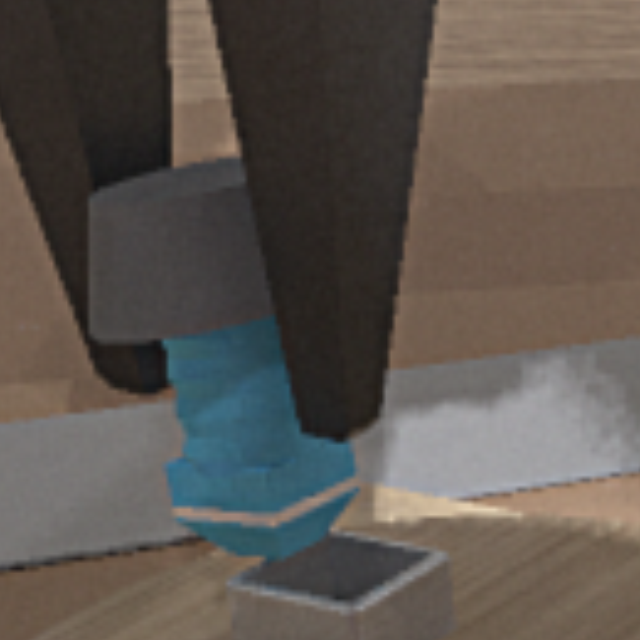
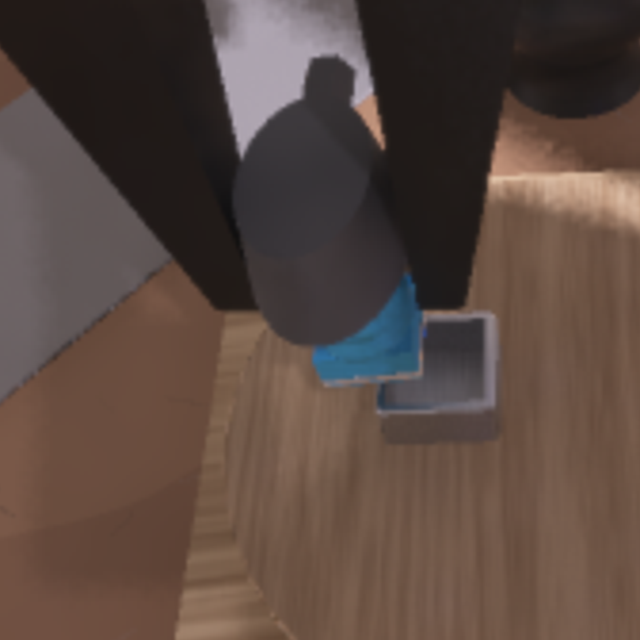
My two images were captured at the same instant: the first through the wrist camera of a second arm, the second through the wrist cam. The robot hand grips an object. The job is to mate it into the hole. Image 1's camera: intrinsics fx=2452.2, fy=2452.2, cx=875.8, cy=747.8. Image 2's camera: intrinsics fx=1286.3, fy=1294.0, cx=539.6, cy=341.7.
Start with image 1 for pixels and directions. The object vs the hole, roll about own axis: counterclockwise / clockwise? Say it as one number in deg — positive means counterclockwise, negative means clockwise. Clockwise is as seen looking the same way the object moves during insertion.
0
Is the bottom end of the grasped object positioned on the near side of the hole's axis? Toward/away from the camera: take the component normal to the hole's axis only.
No
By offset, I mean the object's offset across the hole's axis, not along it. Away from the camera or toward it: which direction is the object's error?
Away from the camera.
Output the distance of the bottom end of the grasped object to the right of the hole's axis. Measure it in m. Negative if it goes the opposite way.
-0.006
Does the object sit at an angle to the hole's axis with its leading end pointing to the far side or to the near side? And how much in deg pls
Near side, 5 degrees
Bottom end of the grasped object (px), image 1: (277, 546)
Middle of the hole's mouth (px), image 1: (338, 566)
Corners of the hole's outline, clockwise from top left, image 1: (240, 579), (326, 531), (434, 553), (350, 603)
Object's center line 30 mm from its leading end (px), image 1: (220, 262)
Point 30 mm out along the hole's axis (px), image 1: (304, 285)
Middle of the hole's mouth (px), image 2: (436, 360)
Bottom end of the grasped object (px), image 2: (384, 362)
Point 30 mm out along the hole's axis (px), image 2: (408, 223)
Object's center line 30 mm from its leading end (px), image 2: (323, 221)
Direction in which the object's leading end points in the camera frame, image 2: [0.16, 0.59, 0.79]
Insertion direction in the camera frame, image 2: [0.05, 0.58, 0.82]
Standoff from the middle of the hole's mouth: 0.001 m
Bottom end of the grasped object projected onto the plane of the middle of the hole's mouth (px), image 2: (386, 367)
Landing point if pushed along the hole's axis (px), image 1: (278, 557)
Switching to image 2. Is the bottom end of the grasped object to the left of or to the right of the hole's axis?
Left
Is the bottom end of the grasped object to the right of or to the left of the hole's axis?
Left
